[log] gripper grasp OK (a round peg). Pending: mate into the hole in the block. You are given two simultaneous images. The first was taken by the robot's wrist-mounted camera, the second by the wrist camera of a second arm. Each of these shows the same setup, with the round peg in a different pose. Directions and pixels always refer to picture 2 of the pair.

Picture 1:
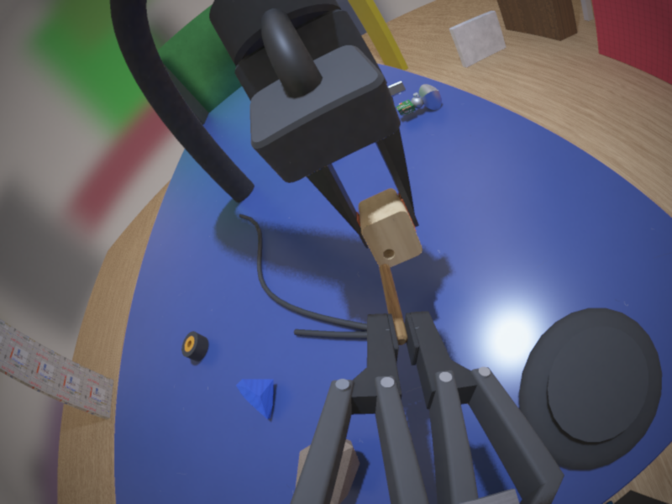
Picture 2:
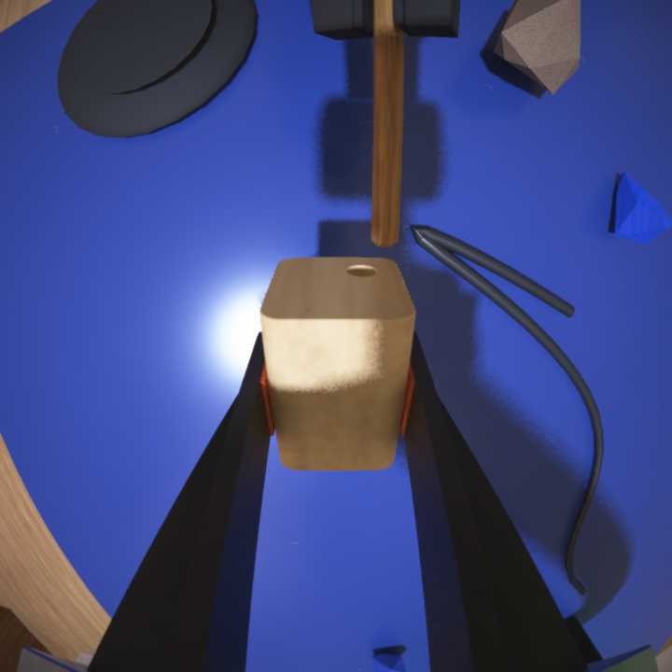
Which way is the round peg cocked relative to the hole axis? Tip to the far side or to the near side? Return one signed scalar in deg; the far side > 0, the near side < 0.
0
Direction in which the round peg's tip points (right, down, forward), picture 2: [0.01, 0.85, 0.52]

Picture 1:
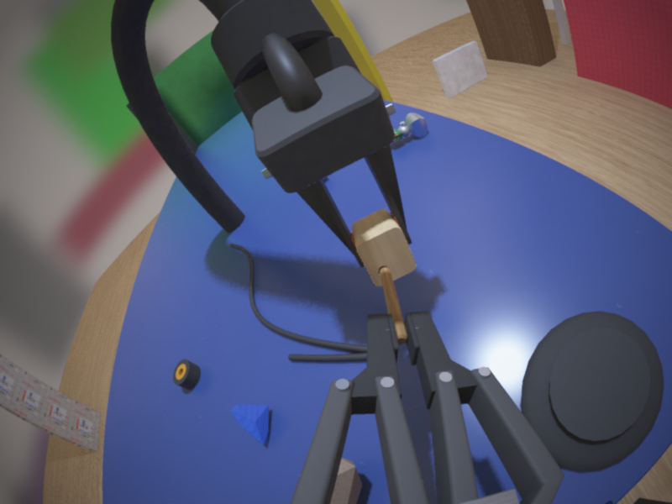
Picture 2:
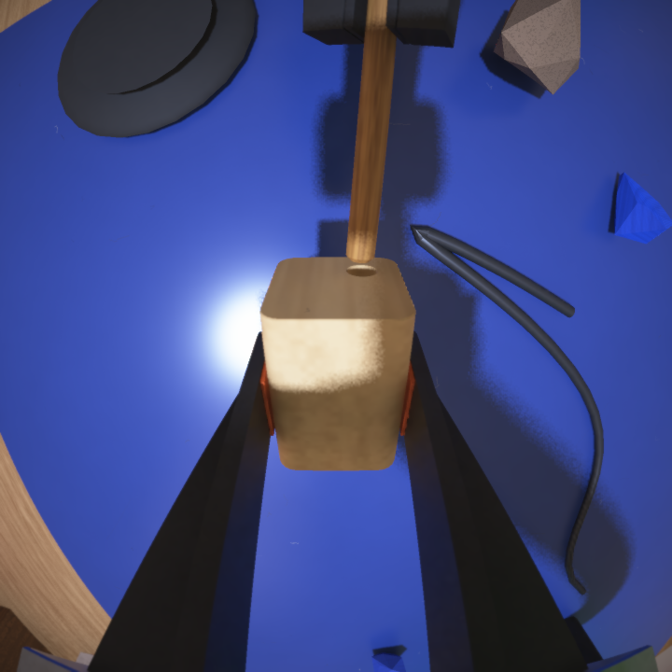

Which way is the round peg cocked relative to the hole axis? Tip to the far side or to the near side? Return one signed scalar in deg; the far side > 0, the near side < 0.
-2
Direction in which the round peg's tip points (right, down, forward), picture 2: [-0.07, 0.87, 0.49]
